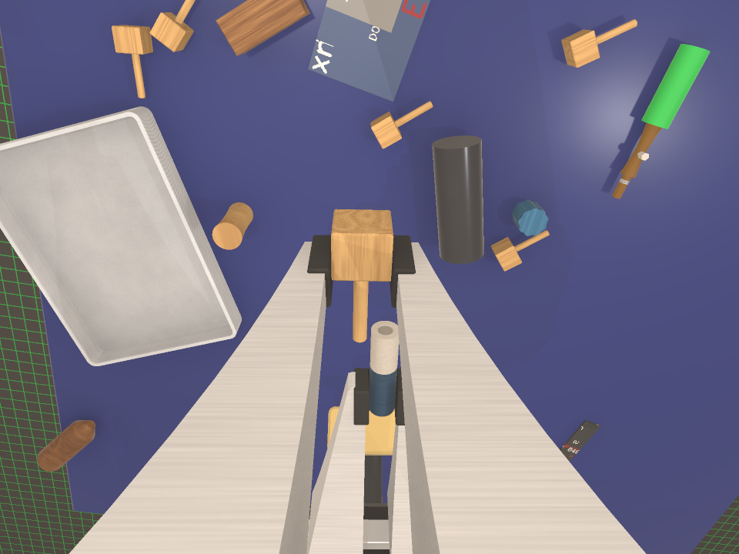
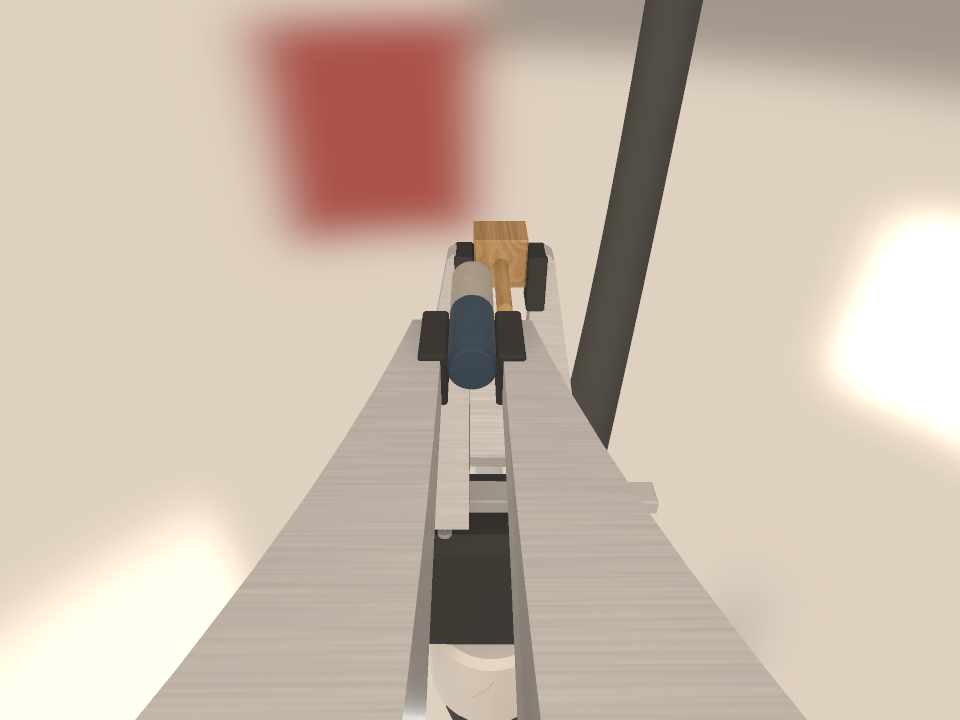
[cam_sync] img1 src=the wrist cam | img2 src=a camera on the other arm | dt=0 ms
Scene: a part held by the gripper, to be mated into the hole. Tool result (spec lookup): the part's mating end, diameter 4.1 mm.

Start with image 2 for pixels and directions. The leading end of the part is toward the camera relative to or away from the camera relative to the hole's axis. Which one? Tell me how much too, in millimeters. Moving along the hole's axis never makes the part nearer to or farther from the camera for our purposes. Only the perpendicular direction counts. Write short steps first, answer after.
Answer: Image 2: tip at (504, 311), hole at (472, 279)
Image 1: tip at (359, 339), hole at (385, 329)
Let g be the gap along the axis, d the offset away from image 2's camera, and s the offset to the right in image 2
s ≈ 7.5 mm
In image 2 it looks -8.0 mm out along the axis: 0.46 g - 0.89 d + 0.05 s = -8.0
In image 1 it looks -3.2 mm out along the axis: 0.77 g - 0.64 d - 0.01 s = -3.2
Solving: g = 6.6 mm, d = 12.8 mm
Answer: Away, 12.8 mm
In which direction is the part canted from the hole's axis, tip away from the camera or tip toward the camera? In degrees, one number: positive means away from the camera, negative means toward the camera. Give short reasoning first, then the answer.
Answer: Tip at (504, 311)
30 mm back along its center line: (499, 256)
If it were straight, that would be at (500, 259)
The difference has a component of 3.0 px toward the camera
At about 3.16 px/mm, that's 3.0 / 3.16 = 0.9 mm
Its rear end leans asin(0.9 / 30) = 2° that way, so its tip points away from the camera
Answer: 2
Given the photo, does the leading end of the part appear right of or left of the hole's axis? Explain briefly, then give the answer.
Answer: Tip at (504, 311), hole at (472, 279)
Gap along the axis ≈ 6.4 mm
Pushed straight in, it lands at (505, 325)
Its miss has a component of 31.9 px right
Scale that way ≈ 4.23 px/mm
Offset = 31.9 / 4.23 = 7.5 mm
Answer: Right
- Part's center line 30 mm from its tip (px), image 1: (361, 248)
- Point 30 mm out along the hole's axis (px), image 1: (389, 248)
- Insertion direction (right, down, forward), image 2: [0.01, 0.57, -0.82]
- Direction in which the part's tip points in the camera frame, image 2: [0.02, 0.59, -0.80]
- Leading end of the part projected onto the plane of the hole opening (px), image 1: (359, 355)
